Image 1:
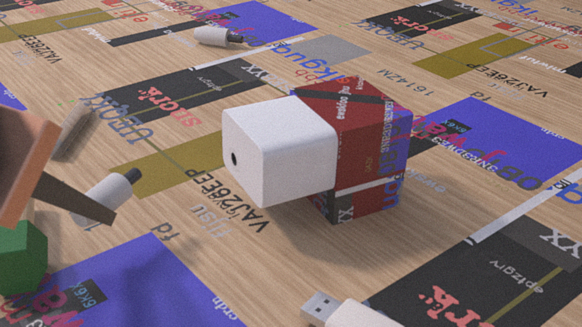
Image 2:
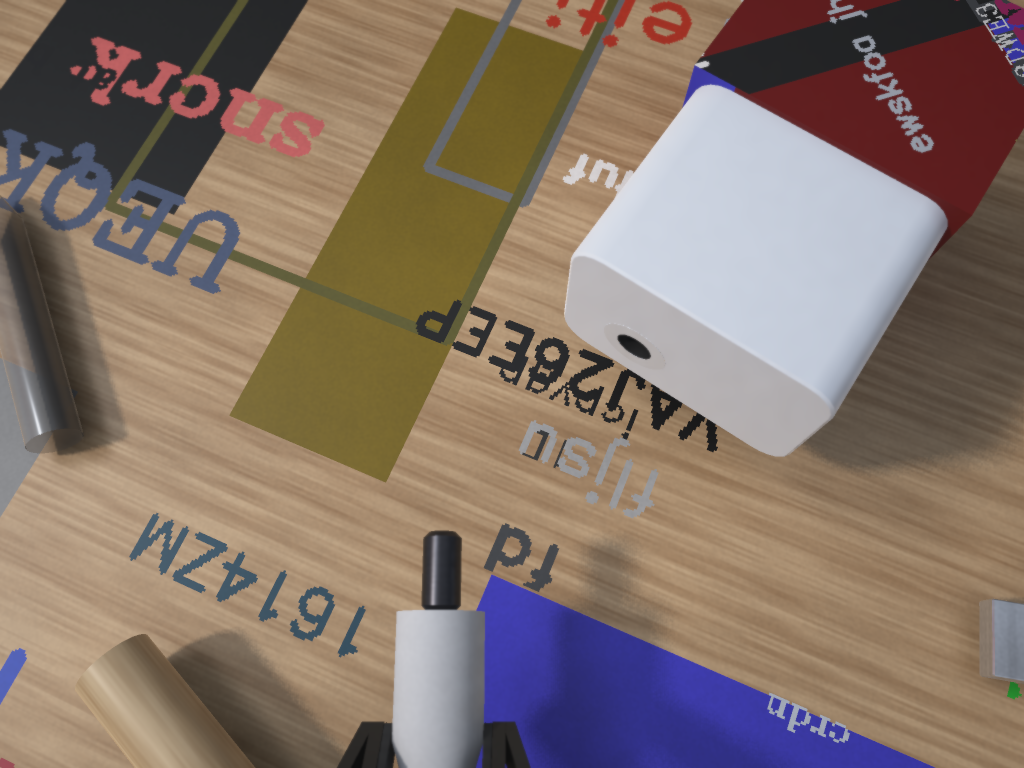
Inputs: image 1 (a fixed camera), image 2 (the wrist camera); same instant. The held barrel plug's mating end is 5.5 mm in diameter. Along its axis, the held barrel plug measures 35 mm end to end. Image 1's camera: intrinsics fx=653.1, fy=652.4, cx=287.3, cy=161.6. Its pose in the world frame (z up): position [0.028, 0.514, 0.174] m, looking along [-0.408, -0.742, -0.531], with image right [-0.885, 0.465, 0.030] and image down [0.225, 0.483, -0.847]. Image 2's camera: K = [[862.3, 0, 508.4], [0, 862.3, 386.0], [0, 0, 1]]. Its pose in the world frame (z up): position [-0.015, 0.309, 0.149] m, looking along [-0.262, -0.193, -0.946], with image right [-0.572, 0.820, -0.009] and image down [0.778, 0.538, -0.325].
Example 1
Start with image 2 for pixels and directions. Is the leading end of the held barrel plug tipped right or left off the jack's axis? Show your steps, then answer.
Leading end at (442, 532)
30 mm back along its center line: (437, 760)
If it were straight, that would be at (309, 716)
The difference has a component of 129.4 px right
At about 7.56 px/mm, that's 129.4 / 7.56 = 17.1 mm
Its rear end leans asin(17.1 / 30) = 35° that way, so its leading end points left
Final answer: Left
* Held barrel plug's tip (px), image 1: (137, 172)
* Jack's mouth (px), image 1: (234, 159)
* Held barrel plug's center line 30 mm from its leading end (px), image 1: (87, 212)
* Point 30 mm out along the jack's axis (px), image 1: (166, 175)
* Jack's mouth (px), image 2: (634, 346)
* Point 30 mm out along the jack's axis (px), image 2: (522, 506)
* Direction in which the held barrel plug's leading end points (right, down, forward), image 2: [0.00, -0.96, 0.29]
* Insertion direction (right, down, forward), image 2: [0.57, -0.78, 0.26]
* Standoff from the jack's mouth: 39.6 mm
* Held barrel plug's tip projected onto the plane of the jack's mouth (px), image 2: (594, 321)
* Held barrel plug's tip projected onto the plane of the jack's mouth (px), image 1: (227, 151)
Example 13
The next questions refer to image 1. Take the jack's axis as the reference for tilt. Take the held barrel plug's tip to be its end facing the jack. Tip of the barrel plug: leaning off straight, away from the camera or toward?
Away
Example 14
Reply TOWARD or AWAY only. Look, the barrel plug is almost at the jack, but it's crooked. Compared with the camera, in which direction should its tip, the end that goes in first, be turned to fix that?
TOWARD
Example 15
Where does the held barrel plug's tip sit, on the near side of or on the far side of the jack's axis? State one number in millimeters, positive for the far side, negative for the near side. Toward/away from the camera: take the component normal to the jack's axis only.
+6.0
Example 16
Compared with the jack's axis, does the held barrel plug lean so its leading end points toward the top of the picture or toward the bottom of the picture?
Up
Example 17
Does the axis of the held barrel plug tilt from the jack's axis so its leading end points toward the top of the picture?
Yes
